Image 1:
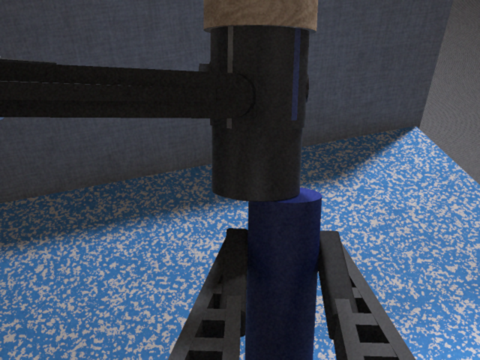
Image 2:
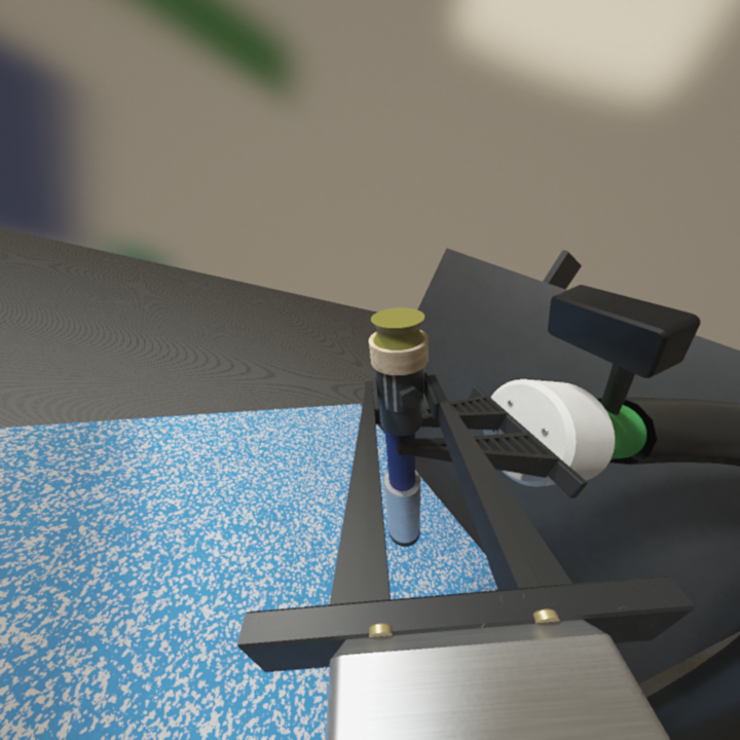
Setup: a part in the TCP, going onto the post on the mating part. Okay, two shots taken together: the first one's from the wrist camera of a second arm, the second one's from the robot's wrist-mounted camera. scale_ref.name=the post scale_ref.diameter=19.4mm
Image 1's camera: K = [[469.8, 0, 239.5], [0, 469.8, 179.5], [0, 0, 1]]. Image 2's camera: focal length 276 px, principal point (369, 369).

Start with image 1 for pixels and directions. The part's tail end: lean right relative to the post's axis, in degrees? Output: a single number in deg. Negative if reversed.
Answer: 0
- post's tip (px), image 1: (285, 193)
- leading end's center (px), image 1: (255, 191)
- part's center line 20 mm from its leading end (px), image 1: (257, 116)
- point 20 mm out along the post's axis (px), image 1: (288, 117)
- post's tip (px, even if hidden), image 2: (399, 412)
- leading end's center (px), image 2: (401, 421)
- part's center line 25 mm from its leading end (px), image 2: (400, 386)
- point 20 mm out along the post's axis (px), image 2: (397, 385)
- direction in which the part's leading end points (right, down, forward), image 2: [0.09, 0.85, 0.53]
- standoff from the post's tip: 0.2 mm
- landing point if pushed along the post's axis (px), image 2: (401, 421)
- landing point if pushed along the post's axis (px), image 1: (255, 191)
